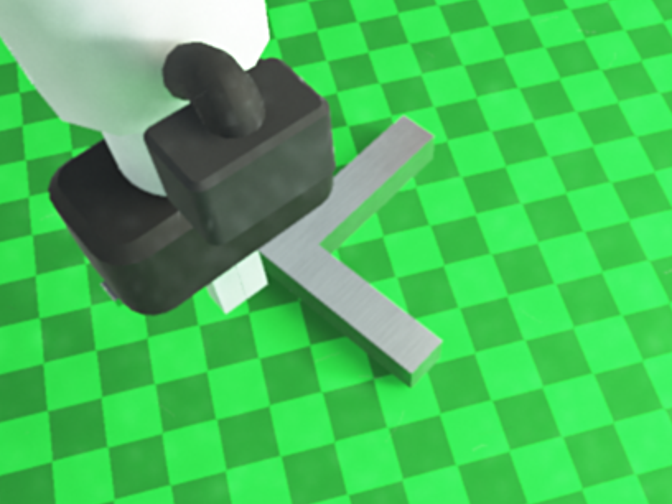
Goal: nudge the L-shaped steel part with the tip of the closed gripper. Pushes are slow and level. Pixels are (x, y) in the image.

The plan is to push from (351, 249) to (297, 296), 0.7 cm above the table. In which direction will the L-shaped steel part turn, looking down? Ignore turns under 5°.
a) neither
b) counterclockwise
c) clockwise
a
